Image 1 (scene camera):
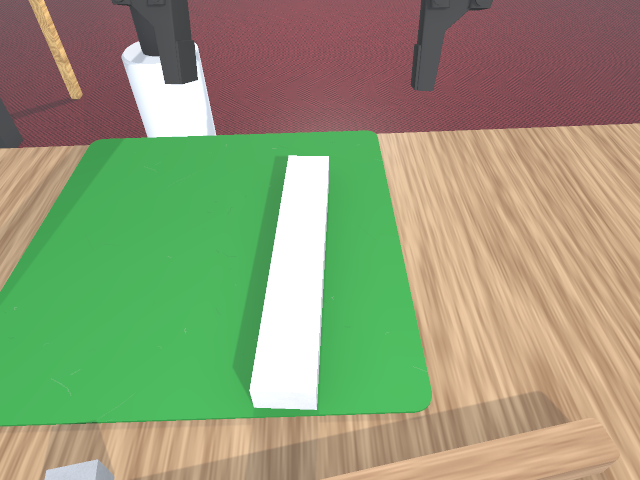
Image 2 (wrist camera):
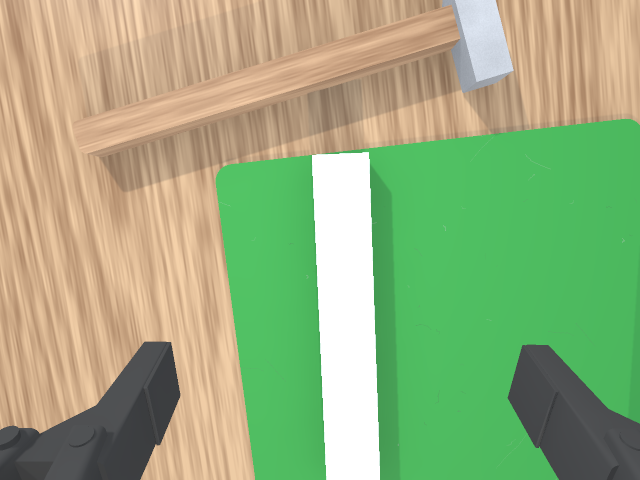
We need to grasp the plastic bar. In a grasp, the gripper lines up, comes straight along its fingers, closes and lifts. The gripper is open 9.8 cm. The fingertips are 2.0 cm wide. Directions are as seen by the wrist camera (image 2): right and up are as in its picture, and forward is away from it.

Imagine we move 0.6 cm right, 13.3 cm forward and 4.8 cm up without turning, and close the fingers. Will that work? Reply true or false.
true

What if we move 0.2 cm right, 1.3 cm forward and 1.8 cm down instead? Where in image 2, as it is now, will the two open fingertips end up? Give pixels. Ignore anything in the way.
[199, 412] and [501, 414]

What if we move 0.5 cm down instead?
[176, 388] and [514, 390]

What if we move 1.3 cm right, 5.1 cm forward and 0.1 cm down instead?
[252, 332] and [485, 334]

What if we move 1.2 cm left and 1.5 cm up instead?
[135, 316] and [474, 319]

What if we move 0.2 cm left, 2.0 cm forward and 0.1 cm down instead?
[192, 352] and [478, 354]

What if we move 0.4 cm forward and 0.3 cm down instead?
[181, 373] and [507, 376]
